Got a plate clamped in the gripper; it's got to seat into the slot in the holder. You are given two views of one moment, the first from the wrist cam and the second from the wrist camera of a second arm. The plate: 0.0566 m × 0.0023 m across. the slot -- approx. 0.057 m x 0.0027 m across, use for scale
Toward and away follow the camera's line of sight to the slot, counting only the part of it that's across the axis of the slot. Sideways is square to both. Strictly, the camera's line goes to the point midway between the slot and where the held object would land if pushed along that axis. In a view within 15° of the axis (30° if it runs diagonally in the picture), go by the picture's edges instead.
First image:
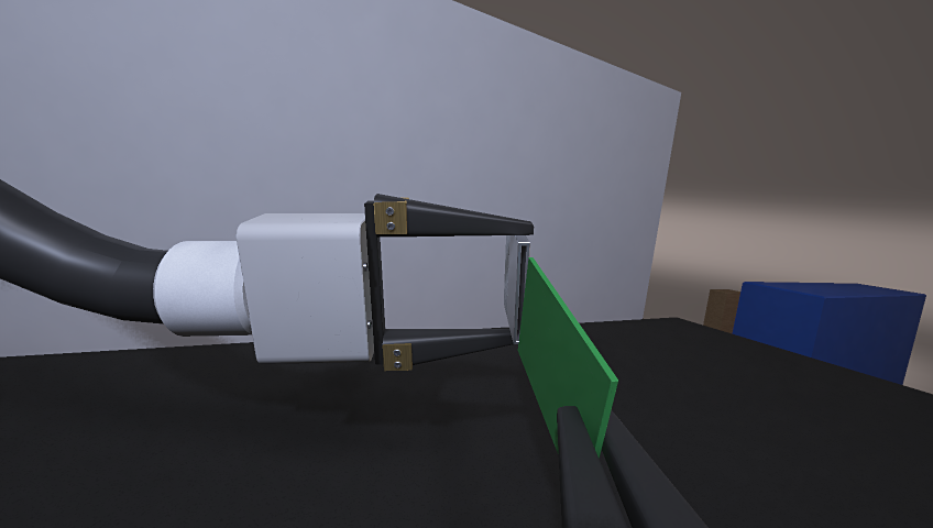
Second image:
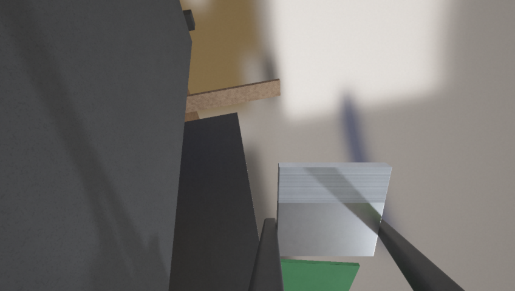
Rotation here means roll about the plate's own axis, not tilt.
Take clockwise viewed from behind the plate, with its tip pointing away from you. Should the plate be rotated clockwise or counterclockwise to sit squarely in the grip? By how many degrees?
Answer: 2° counterclockwise
